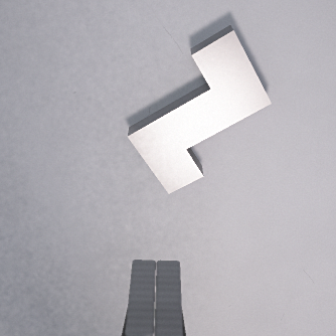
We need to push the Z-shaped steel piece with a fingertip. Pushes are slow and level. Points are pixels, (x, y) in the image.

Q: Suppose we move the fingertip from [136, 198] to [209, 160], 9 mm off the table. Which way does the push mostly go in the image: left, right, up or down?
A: right

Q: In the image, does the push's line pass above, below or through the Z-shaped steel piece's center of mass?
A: Below it

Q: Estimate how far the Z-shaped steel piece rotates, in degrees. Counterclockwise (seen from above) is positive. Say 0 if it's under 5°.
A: 25
